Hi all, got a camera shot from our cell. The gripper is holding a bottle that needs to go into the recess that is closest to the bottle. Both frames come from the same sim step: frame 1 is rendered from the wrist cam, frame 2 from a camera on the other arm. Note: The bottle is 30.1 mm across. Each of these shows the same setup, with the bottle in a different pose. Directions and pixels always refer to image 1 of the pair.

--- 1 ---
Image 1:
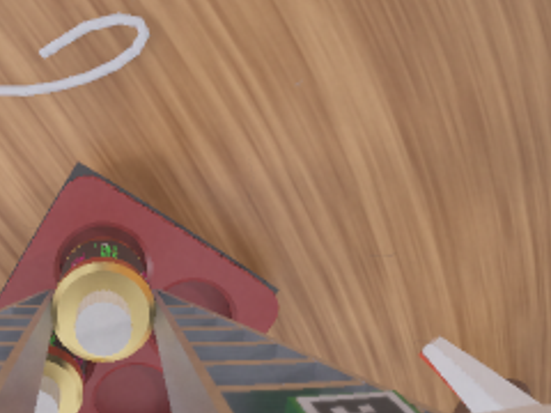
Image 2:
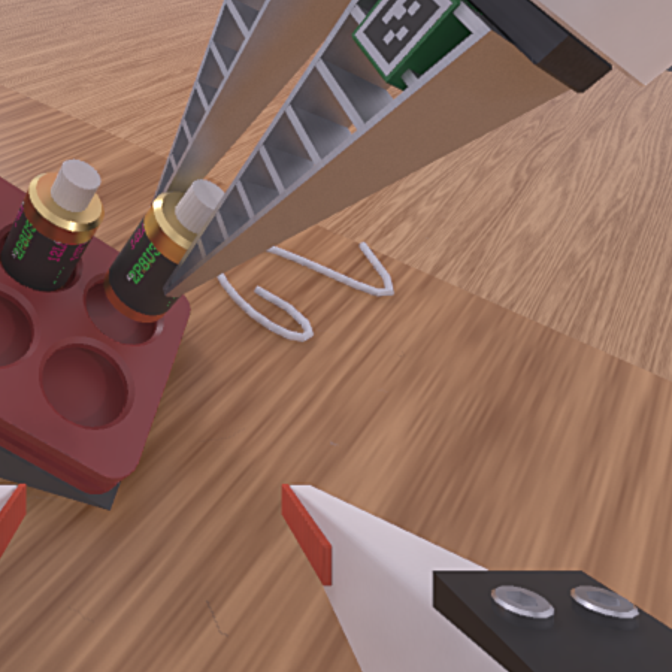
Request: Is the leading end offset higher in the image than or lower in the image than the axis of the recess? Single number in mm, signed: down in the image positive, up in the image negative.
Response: 0.0

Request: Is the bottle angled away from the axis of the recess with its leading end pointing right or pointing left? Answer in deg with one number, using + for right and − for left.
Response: 0
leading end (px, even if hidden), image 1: (103,276)

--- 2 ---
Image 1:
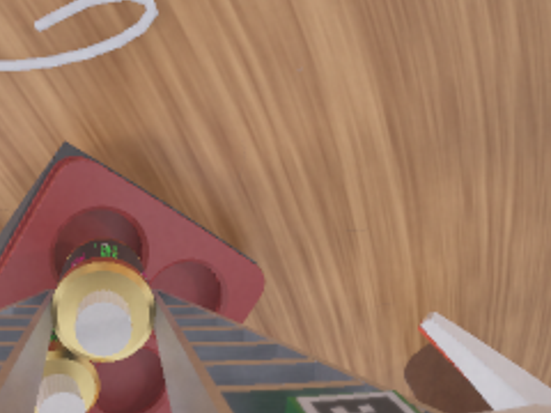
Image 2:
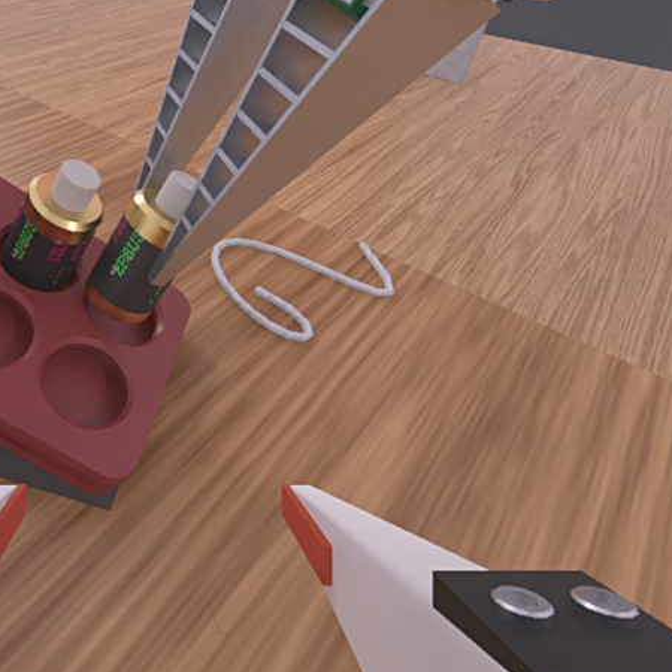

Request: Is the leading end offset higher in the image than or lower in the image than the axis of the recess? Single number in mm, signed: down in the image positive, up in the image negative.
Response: 6.5

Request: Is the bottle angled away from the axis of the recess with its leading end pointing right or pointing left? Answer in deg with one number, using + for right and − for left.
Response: 13
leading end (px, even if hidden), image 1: (103,276)

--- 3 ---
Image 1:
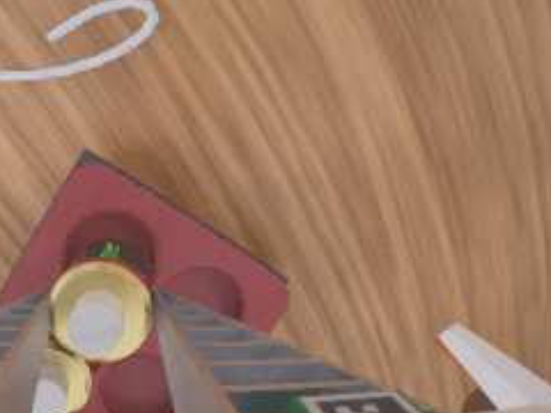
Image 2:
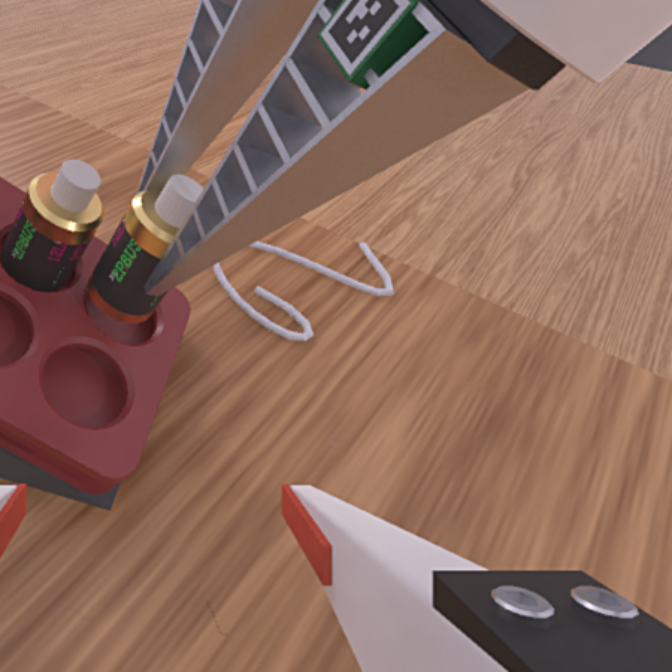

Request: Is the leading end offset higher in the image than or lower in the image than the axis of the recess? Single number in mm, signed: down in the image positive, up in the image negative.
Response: 5.5

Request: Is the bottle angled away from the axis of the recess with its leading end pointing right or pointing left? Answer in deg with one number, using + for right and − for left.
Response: 5
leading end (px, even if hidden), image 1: (111,276)

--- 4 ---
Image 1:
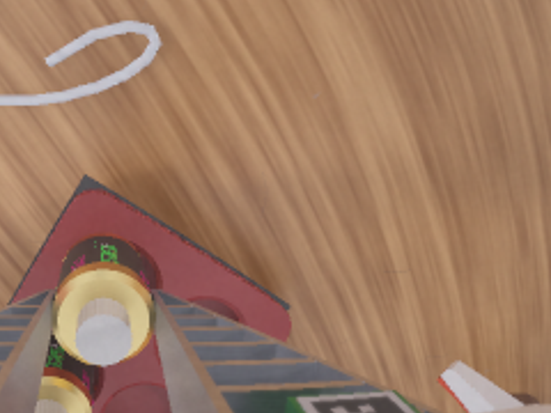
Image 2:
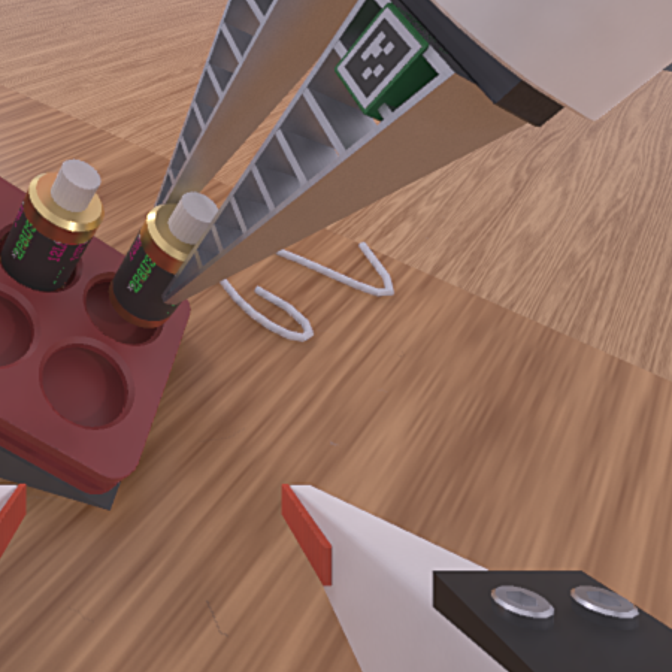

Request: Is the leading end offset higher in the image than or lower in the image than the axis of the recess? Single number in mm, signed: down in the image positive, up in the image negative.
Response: -7.3

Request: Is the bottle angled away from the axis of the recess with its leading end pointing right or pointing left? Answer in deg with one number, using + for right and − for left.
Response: 0
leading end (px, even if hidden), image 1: (102,270)
